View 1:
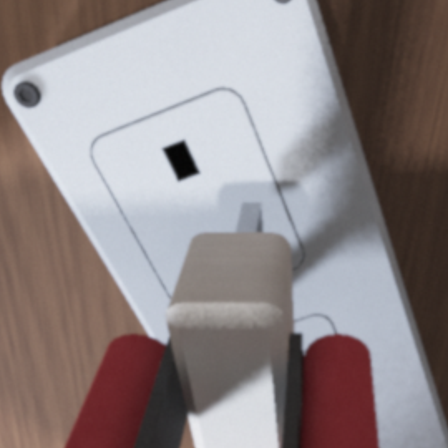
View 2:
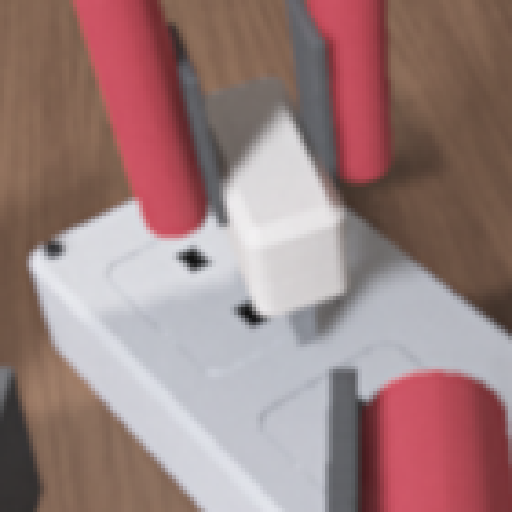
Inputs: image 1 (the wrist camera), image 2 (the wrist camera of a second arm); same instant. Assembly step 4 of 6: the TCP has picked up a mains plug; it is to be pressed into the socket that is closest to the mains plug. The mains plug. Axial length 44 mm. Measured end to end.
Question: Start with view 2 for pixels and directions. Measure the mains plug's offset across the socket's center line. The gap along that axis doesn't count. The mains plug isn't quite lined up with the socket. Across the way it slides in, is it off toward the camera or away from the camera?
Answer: toward

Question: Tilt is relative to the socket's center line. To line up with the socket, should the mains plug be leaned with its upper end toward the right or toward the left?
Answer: Its upper end should be leaned toward the right.

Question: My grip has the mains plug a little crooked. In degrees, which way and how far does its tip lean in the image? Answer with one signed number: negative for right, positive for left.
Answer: -3°

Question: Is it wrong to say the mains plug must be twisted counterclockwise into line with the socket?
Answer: No

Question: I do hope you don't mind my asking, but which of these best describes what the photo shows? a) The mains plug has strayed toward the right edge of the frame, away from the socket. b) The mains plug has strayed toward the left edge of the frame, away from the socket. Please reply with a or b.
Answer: a

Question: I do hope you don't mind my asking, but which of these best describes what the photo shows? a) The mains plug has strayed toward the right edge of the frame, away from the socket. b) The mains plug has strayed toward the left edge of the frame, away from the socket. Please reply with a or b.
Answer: a

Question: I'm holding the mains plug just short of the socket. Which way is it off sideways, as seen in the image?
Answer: Right.

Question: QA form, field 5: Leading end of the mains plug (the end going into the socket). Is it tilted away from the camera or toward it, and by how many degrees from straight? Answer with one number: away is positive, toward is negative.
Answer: 11°

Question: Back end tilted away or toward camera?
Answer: toward
